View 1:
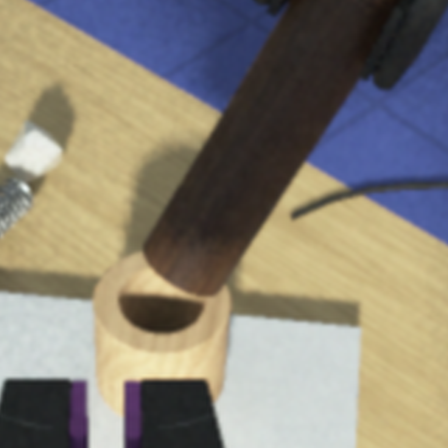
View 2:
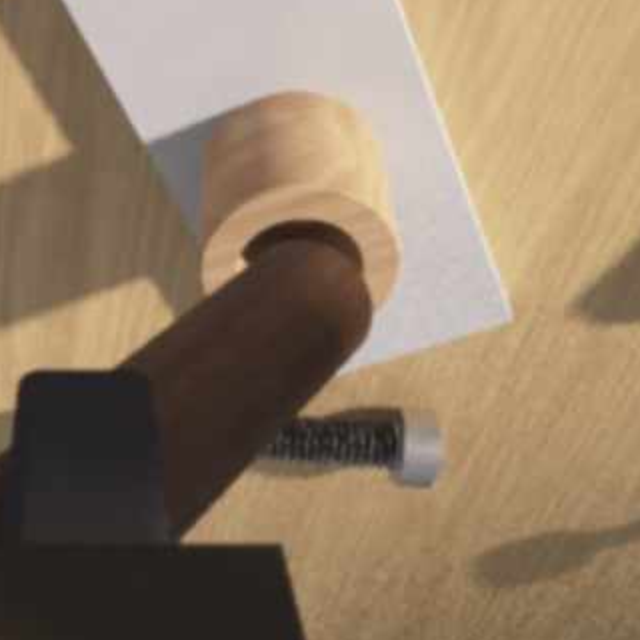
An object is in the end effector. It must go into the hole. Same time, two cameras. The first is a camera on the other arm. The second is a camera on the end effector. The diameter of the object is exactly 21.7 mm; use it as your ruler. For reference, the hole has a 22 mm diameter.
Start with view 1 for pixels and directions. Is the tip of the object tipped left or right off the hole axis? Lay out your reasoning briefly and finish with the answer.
Tip at [182, 266]
50 mm back along its center line: [290, 95]
If it were straight, that would be at [188, 109]
The difference has a component of 104.2 px right
At about 4.67 px/mm, that's 104.2 / 4.67 = 22.3 mm
Its rear end leans asin(22.3 / 50) = 26° that way, so its tip points left
So: left
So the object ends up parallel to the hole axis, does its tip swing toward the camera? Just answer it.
no
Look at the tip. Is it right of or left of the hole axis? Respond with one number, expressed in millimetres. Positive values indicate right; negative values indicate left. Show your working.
Tip at [182, 266], hole at [161, 300]
Gap along the axis ≈ 16.0 mm
Pushed straight in, it lands at [180, 309]
Its miss has a component of 19.2 px right
Scale that way ≈ 4.01 px/mm
Offset = 19.2 / 4.01 = 4.8 mm
So: 4.8
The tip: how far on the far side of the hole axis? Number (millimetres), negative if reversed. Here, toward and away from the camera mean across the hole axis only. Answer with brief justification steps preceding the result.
View 1: tip at [182, 266], hole at [161, 300]
View 2: tip at [307, 304], hole at [299, 270]
Let g be the gap along the axis, d the offset away from view 1's camera, and s the offset to the right in view 1
s ≈ 4.8 mm
In view 1 it looks 8.1 mm out along the axis: 0.64 g + 0.77 d - 0.01 s = 8.1
In view 2 it looks 0.8 mm across the axis (right is positive): -0.93 d - 0.38 s = 0.8
Solving: g = 16.1 mm, d = -2.8 mm
So: -2.8
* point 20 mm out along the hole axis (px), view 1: [163, 246]
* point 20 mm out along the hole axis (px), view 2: [306, 347]
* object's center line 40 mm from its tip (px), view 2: [193, 407]
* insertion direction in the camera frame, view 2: [0.08, -0.69, 0.72]
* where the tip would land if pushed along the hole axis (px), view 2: [301, 244]
